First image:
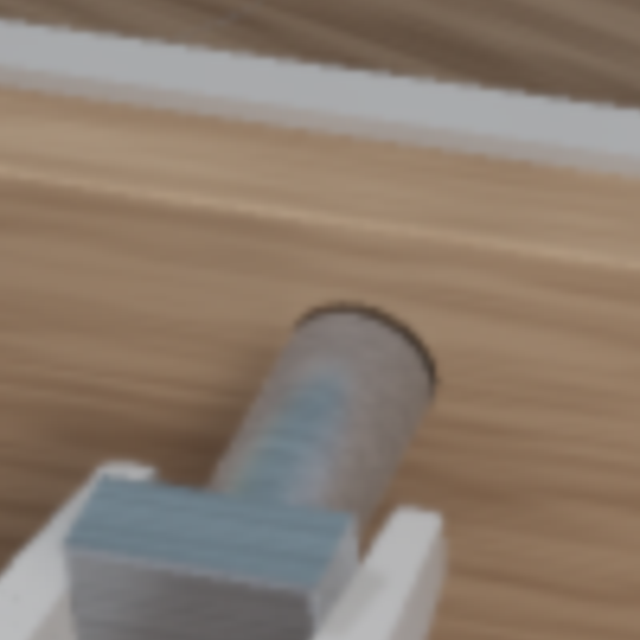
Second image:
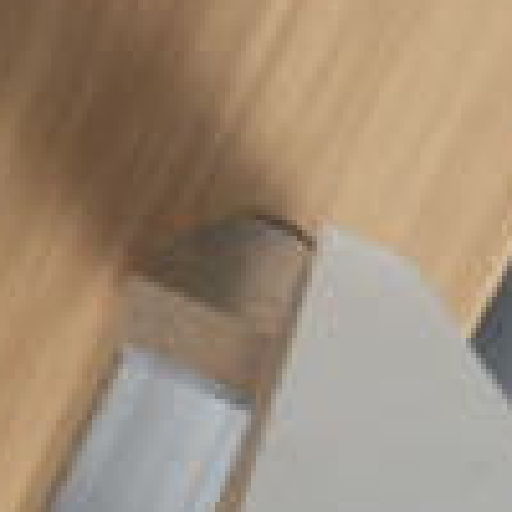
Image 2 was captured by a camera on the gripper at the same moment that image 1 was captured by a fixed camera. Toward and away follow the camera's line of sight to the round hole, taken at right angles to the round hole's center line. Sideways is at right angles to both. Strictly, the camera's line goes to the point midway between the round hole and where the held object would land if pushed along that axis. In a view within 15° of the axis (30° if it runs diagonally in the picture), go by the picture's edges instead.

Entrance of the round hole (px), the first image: (362, 365)
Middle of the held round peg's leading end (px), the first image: (358, 375)
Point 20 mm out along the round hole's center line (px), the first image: (286, 507)
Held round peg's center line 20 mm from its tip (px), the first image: (281, 518)
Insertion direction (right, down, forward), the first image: [0.25, -0.66, 0.71]
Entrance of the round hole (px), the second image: (238, 303)
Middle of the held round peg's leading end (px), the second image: (238, 311)
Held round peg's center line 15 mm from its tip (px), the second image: (235, 404)
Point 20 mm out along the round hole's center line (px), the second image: (236, 430)
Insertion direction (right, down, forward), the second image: [0.00, -0.26, 0.97]
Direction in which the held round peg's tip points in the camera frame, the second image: [0.00, -0.26, 0.97]
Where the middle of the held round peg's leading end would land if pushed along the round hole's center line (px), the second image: (238, 304)
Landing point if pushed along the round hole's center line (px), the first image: (363, 366)
